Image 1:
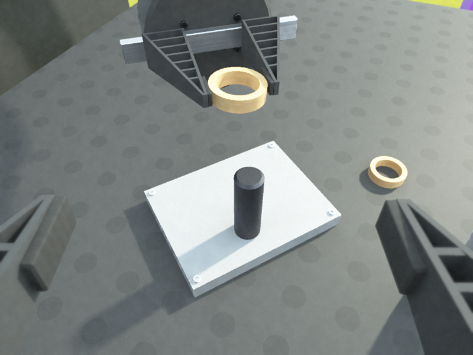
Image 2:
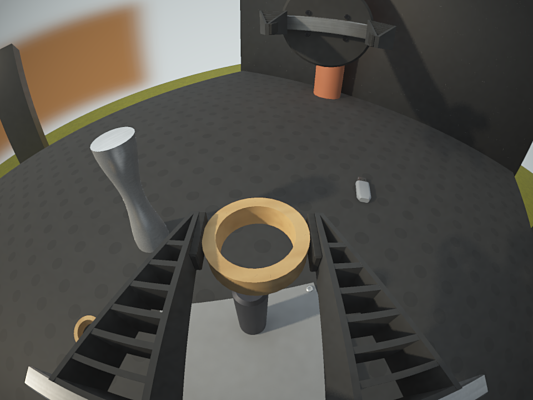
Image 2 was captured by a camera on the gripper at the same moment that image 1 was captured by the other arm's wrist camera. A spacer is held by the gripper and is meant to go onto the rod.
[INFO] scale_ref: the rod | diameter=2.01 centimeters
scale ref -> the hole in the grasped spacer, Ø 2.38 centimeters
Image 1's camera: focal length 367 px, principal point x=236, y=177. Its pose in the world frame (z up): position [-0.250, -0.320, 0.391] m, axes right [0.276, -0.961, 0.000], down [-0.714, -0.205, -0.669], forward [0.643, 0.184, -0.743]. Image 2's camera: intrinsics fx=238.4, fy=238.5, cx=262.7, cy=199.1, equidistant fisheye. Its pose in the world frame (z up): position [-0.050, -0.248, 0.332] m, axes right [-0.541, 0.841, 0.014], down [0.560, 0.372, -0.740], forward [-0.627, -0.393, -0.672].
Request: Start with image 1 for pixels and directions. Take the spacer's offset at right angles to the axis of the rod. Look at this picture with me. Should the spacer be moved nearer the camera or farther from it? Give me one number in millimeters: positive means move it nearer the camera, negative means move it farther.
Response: +11.1 mm
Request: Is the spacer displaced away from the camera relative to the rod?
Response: Yes
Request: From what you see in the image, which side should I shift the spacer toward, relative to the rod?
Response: The right
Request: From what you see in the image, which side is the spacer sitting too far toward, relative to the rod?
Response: The left
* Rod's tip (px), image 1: x=249, y=175
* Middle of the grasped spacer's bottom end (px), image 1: x=237, y=96
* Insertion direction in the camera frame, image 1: [0.00, 0.67, 0.74]
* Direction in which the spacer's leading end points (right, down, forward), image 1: [-0.05, 0.68, 0.73]
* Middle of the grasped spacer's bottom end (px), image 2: x=257, y=250
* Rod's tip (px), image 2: x=250, y=287
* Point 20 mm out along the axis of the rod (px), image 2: x=248, y=268
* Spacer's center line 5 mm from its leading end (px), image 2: x=256, y=241
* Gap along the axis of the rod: 53.0 mm
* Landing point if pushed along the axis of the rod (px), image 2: x=257, y=310
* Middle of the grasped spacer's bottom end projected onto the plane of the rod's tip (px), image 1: x=237, y=163
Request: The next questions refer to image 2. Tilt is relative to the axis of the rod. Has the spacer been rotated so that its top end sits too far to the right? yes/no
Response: no
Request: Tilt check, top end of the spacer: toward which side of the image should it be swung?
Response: Right
